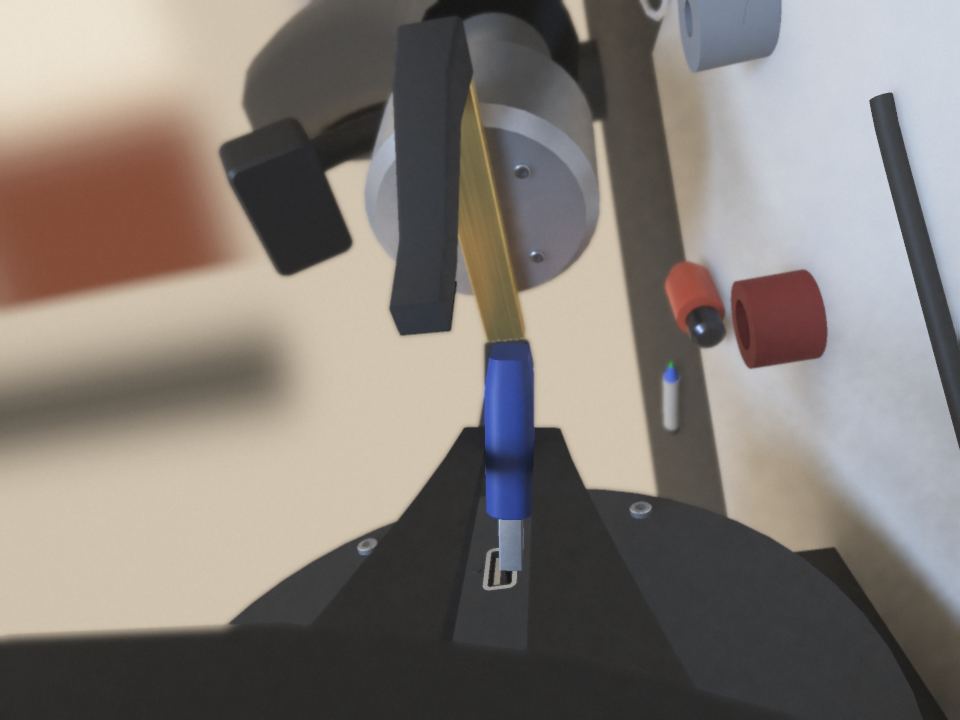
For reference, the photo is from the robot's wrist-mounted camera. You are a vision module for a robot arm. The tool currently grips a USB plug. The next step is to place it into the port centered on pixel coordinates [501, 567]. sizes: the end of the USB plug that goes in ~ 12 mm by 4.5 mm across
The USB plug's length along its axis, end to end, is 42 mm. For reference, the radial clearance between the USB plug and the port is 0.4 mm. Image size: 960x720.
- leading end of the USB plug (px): (512, 555)
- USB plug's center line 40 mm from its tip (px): (510, 361)
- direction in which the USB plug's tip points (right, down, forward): [0.02, 0.97, 0.23]
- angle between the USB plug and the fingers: 90°
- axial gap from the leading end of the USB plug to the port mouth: 10.9 mm
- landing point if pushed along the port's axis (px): (522, 600)
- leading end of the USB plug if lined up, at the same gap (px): (491, 525)
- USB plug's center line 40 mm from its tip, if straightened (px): (470, 371)
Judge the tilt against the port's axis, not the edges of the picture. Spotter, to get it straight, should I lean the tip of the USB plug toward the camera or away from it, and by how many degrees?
Away from the camera, 4°
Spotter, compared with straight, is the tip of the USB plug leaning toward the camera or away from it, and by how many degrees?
Toward the camera, 4°
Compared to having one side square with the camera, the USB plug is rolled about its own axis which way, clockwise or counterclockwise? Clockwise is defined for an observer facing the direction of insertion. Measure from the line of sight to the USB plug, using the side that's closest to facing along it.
clockwise
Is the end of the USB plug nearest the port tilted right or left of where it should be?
left
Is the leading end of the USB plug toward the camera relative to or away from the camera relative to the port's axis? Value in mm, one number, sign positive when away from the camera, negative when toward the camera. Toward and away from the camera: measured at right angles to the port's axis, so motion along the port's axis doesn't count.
-12.6
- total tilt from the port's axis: 12°
